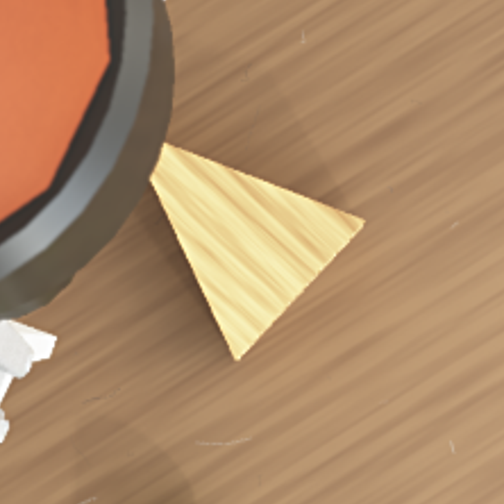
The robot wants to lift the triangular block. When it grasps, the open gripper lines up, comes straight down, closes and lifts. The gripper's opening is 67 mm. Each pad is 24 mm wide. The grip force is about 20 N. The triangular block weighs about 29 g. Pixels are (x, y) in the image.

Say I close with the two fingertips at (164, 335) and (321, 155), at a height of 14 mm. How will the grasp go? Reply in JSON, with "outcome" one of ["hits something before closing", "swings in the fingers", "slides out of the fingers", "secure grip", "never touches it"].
{"outcome": "secure grip"}
